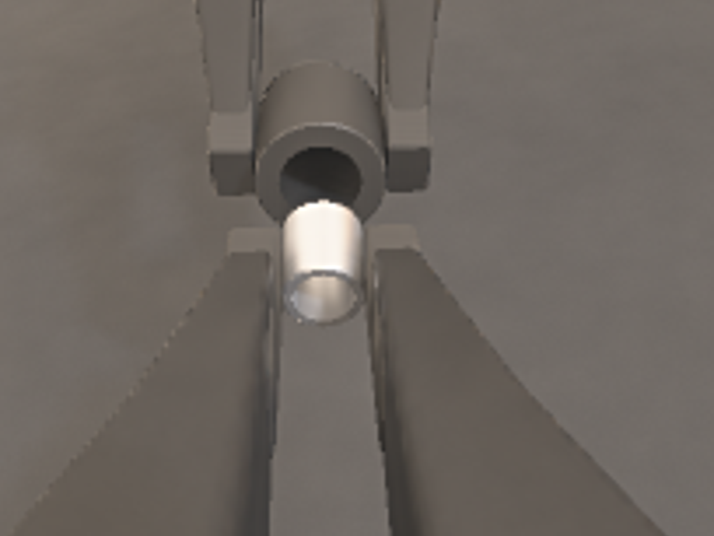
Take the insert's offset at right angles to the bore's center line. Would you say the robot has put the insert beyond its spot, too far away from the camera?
Yes
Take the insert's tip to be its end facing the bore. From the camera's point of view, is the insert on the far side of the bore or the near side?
The far side
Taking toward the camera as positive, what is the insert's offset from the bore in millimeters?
-2.0 mm
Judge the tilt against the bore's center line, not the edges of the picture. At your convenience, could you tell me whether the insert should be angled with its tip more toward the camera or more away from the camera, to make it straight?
Away
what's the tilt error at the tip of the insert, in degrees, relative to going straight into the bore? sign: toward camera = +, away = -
+6°
